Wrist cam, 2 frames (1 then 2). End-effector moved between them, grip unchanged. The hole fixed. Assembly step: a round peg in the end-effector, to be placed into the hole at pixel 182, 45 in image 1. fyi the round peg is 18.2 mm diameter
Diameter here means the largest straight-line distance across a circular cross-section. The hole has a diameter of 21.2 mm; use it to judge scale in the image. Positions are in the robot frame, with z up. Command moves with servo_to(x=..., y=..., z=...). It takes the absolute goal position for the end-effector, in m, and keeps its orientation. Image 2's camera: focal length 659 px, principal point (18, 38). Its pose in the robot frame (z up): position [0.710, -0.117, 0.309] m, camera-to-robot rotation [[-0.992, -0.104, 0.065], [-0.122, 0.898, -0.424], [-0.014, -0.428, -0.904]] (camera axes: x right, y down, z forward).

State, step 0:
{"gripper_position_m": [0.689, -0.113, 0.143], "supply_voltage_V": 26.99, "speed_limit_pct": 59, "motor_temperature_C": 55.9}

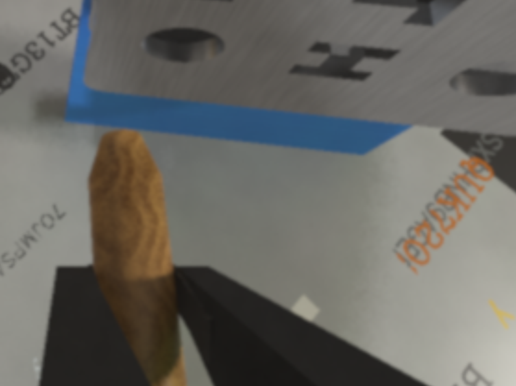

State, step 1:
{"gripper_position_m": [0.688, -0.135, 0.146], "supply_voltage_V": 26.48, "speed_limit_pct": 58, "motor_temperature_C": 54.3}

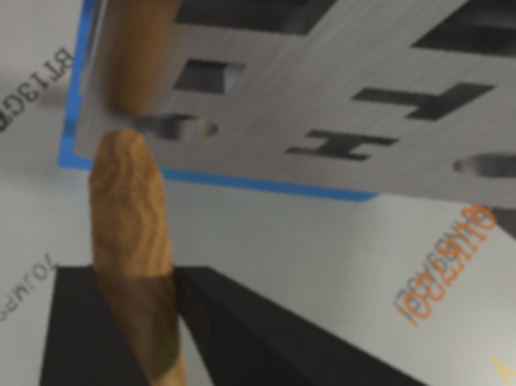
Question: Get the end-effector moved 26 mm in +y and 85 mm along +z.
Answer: servo_to(x=0.688, y=-0.109, z=0.231)
